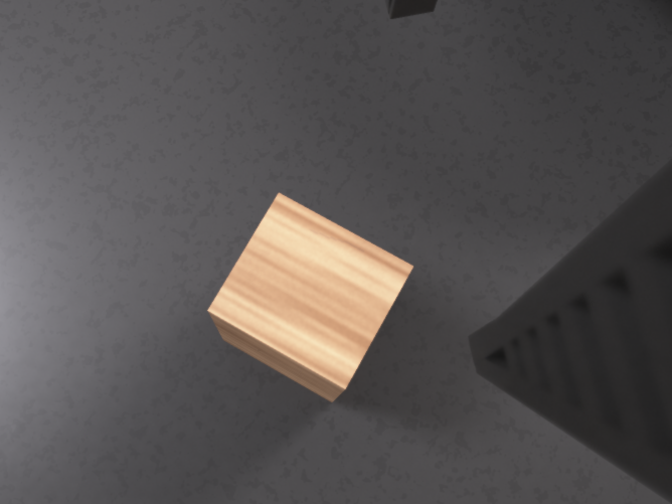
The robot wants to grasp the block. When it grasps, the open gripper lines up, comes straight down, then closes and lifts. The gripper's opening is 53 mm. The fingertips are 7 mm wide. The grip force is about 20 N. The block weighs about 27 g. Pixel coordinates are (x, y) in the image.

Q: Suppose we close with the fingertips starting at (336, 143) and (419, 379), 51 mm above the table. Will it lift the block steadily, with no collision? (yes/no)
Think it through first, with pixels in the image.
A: Way in: clear.
Between the pads: nothing. They close 6 mm short of it.
Answer: no
